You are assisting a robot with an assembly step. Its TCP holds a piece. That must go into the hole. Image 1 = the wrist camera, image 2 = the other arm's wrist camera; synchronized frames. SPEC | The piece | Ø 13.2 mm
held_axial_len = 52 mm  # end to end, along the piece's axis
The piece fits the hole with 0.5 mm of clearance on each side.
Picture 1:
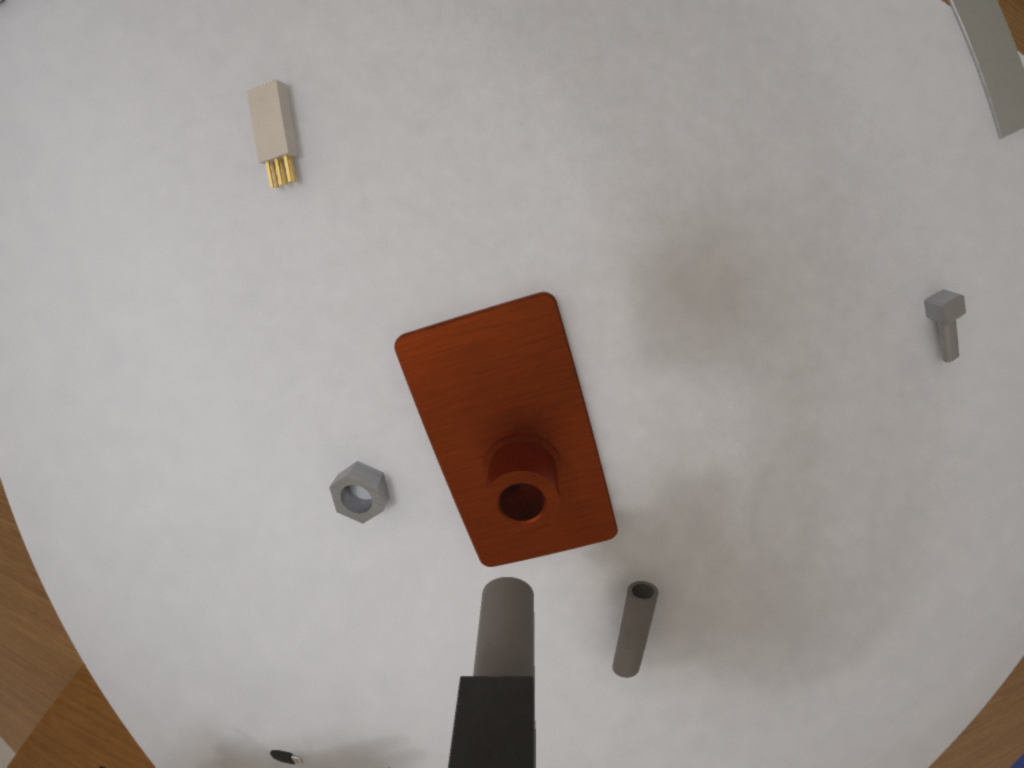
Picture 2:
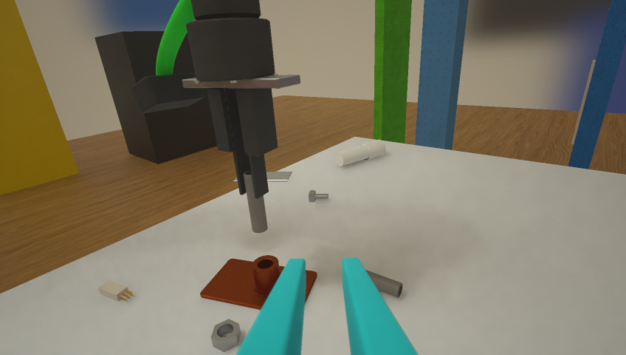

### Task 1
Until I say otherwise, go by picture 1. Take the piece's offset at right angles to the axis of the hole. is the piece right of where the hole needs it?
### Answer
no
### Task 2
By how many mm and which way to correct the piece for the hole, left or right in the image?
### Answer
3 mm right
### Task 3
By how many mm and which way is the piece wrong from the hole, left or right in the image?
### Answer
3 mm left
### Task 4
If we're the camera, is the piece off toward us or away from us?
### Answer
away from us
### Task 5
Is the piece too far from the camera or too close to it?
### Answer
Too far from the camera, by 3 mm.
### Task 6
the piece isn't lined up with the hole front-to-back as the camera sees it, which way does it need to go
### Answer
forward, toward the camera
